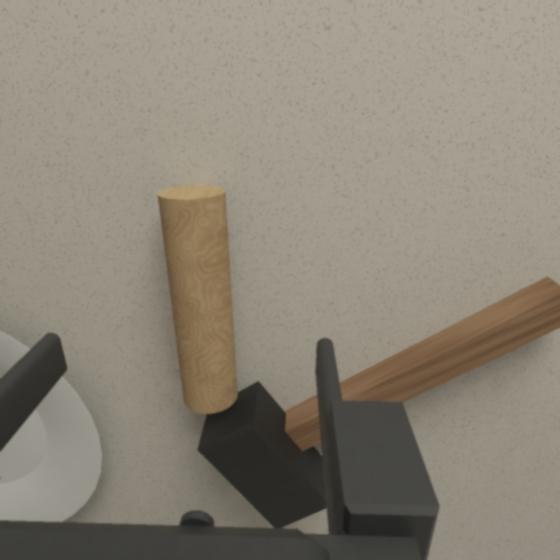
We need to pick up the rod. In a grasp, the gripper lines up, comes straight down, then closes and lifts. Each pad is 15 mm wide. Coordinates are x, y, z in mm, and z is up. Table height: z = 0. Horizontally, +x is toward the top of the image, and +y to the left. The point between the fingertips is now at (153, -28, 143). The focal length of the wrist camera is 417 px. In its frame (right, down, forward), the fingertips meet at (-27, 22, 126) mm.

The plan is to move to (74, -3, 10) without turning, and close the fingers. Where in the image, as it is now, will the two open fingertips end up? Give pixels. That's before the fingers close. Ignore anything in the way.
(151, 338) and (264, 340)

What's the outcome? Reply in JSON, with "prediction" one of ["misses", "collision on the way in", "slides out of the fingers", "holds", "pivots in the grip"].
{"prediction": "holds"}

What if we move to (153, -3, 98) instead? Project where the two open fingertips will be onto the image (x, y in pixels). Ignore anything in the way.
(61, 287) and (248, 290)

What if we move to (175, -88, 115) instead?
(266, 251) and (492, 255)

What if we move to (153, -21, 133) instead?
(59, 333) and (291, 337)
